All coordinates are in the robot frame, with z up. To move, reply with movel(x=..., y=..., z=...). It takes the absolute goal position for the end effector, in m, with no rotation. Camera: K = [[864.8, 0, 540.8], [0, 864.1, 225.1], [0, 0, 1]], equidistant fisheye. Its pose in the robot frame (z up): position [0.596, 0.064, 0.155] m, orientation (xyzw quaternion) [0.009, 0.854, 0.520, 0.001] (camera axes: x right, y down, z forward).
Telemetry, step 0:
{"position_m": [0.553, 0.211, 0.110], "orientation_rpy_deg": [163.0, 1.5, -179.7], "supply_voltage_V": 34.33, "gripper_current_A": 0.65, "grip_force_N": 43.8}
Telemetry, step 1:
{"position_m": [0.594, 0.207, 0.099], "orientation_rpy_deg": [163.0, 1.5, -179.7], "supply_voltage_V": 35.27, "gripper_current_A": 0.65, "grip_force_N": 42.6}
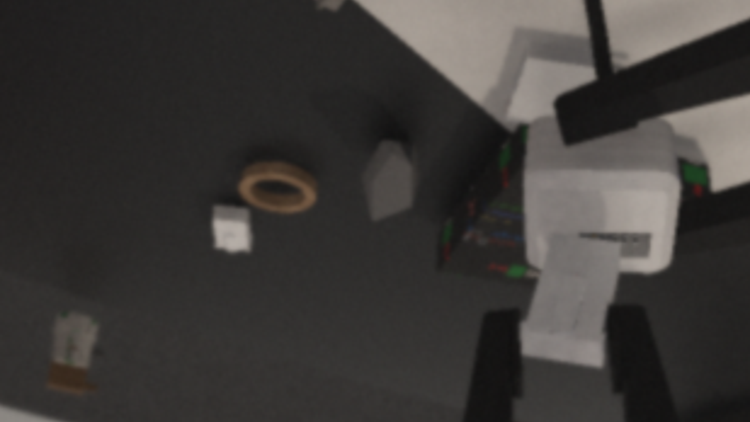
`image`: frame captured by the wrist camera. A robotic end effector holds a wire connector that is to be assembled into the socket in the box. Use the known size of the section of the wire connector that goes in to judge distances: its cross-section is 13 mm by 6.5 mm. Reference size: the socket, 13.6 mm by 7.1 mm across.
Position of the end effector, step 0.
[0.553, 0.211, 0.110]

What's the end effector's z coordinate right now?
0.099

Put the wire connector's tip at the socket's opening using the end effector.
movel(x=0.589, y=0.208, z=0.098)
